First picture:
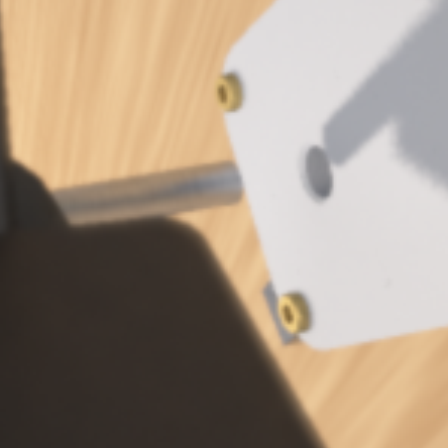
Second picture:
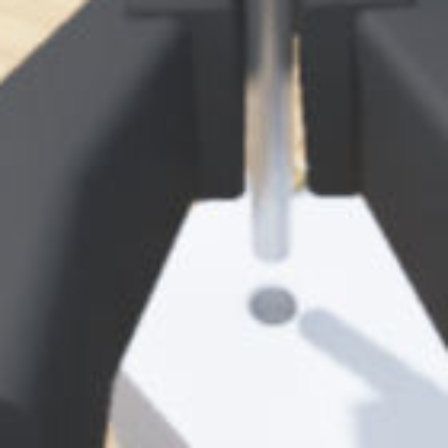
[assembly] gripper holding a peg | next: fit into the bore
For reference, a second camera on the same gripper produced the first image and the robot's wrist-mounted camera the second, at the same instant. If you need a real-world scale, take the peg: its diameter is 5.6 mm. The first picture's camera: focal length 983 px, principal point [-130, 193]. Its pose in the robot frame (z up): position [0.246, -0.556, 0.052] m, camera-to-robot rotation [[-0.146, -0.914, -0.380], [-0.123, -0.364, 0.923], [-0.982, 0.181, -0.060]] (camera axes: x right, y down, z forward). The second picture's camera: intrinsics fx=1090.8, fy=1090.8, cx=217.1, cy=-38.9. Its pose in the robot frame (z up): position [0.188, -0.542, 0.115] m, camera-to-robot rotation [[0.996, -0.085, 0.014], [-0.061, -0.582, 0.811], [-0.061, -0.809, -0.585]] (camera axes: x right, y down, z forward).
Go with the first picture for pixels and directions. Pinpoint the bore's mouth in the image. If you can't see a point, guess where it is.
[315, 172]
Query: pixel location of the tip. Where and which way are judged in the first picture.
[232, 181]
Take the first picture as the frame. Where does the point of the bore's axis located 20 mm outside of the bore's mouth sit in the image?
[158, 202]
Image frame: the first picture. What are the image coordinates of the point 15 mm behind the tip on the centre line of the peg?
[116, 201]
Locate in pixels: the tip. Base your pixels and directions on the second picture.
[271, 246]
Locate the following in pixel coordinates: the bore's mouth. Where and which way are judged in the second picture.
[273, 303]
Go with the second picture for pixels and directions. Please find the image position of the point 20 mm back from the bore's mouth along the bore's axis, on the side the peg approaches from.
[268, 202]
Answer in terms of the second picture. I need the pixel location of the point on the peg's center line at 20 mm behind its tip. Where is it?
[270, 136]
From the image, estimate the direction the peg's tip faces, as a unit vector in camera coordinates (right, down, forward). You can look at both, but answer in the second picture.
[0.04, 0.81, 0.58]
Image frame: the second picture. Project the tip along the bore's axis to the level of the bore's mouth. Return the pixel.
[274, 294]
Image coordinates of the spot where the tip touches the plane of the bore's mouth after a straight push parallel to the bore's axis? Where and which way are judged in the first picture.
[309, 167]
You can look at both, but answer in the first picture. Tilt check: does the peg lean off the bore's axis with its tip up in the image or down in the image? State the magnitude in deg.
1 deg down
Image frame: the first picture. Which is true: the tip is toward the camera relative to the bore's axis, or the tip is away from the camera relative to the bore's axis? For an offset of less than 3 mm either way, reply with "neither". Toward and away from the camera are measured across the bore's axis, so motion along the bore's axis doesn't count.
neither
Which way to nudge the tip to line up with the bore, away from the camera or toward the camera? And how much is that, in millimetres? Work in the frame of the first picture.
1.2 mm toward
